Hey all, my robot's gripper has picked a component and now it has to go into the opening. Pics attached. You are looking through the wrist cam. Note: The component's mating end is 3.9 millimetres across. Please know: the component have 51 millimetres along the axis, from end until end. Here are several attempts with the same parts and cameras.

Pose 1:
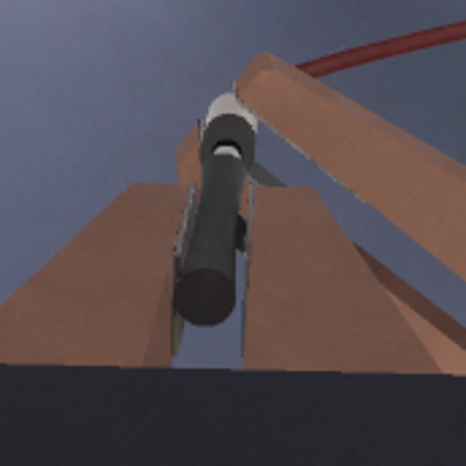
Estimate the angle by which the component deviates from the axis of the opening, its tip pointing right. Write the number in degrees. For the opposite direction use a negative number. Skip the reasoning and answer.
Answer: 0
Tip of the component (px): (226, 159)
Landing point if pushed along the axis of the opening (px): (226, 154)
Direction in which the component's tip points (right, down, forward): [0.00, -0.22, 0.98]

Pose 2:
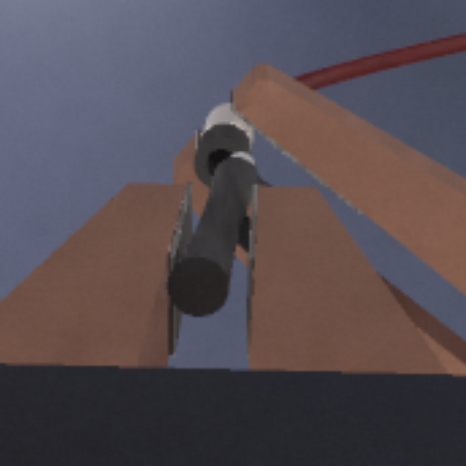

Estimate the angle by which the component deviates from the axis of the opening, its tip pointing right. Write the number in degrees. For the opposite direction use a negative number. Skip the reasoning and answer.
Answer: +2
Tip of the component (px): (241, 165)
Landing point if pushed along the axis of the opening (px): (242, 159)
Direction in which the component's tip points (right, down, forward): [0.05, -0.18, 0.98]

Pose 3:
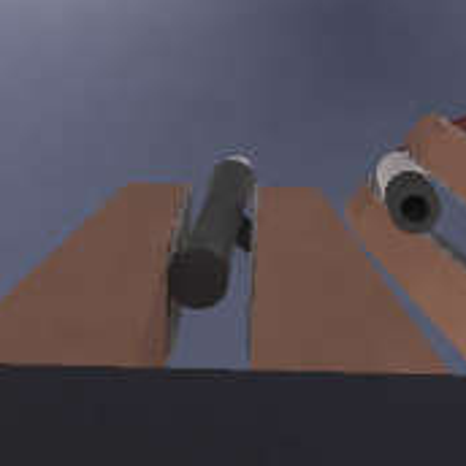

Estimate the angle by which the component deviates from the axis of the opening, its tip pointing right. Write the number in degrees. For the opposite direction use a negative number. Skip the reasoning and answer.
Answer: +3
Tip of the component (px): (237, 170)
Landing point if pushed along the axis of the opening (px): (240, 150)
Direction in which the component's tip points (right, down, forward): [0.04, -0.15, 0.99]

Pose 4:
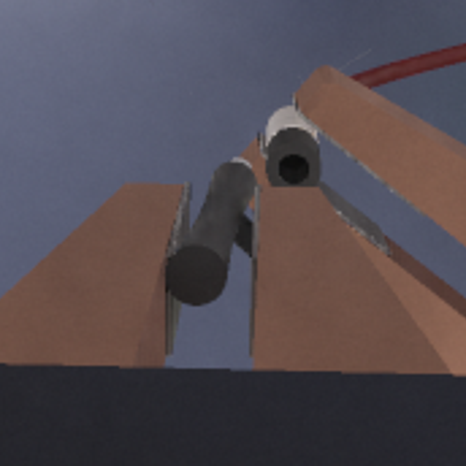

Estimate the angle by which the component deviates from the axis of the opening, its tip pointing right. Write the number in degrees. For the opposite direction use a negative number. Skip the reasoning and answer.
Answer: +3
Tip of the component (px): (238, 172)
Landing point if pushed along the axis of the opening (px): (238, 169)
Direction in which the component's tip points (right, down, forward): [0.05, -0.14, 0.99]

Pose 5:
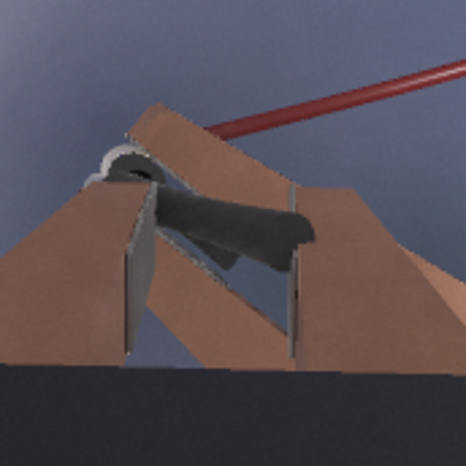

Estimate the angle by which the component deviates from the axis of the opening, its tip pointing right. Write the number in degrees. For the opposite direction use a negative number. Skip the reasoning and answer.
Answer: -19
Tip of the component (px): (97, 187)
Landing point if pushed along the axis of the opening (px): (96, 187)
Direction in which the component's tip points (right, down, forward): [-0.50, -0.05, 0.87]

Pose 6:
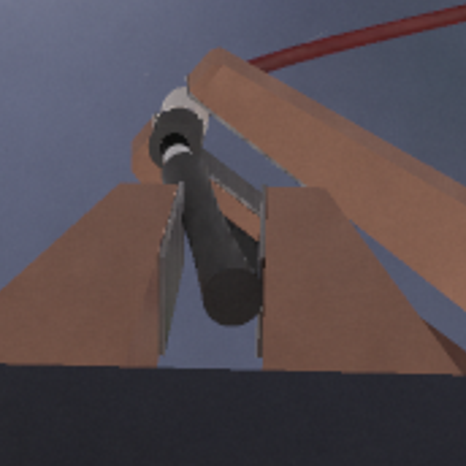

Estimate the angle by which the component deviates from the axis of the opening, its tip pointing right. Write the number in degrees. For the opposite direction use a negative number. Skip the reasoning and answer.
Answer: -10
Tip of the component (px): (178, 158)
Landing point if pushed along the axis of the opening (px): (183, 139)
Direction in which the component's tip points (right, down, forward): [-0.18, -0.22, 0.96]
